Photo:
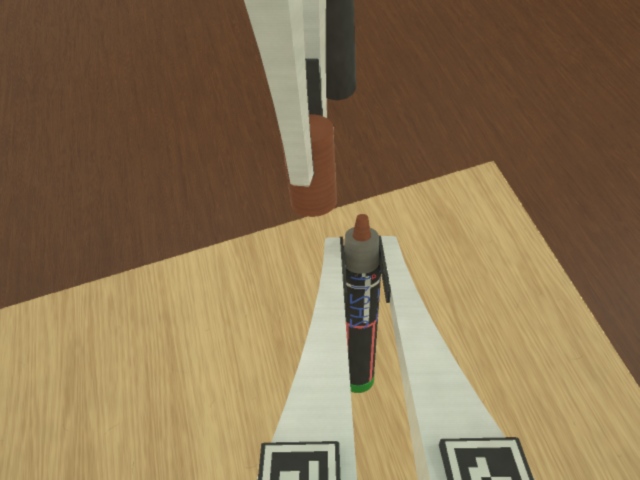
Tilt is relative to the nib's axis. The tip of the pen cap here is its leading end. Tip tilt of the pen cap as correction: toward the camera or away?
As correction, the tip should be tilted 8.5° toward the camera.
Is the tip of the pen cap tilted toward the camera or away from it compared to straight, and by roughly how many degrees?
Away from the camera, 8.5°
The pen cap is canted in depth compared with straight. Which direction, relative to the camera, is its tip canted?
Away from the camera
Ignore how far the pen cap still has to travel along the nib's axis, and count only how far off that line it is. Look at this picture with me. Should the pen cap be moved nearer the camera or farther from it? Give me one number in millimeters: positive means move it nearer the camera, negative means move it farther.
+5.6 mm
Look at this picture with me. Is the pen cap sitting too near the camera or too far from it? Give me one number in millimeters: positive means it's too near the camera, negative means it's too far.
-5.6 mm
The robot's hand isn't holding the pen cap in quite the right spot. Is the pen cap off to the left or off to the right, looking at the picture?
It's off to the left.
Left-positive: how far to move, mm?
-16.5 mm
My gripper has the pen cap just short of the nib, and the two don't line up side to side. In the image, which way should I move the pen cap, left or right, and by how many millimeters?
Right, 16.5 mm
